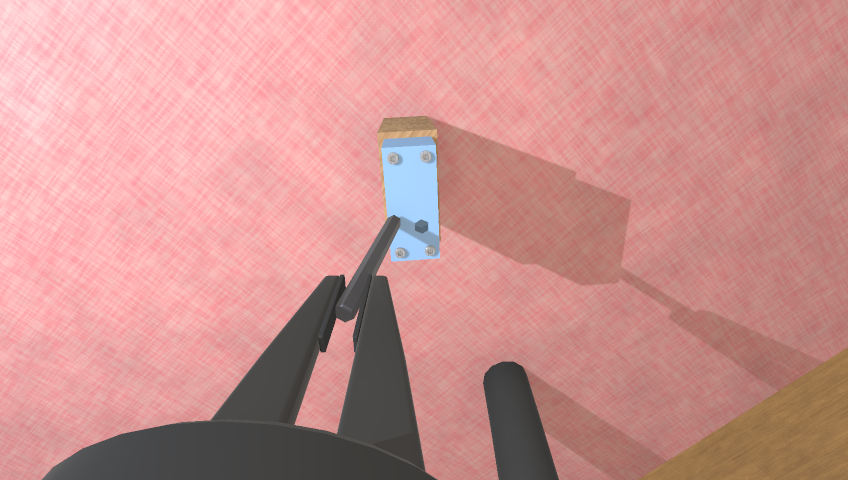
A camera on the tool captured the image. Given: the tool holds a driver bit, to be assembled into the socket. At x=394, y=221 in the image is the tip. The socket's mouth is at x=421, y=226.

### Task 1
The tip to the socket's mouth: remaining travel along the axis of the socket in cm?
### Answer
0.23 cm
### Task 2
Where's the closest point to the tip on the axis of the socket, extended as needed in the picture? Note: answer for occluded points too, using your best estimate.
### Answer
x=421, y=228
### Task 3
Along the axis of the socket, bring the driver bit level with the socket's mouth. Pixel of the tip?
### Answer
x=394, y=219
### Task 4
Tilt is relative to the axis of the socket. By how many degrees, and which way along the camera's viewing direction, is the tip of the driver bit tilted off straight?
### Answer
4° toward the camera
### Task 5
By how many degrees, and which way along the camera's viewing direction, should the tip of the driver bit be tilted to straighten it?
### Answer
4° away from the camera
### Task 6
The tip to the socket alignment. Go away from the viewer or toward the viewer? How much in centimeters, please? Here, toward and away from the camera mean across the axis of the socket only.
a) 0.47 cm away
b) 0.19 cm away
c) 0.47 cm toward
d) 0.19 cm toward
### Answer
a
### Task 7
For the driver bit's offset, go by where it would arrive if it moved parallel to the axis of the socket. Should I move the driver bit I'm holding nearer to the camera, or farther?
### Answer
I should move it farther.
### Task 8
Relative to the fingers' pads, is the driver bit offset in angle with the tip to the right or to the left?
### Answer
Right
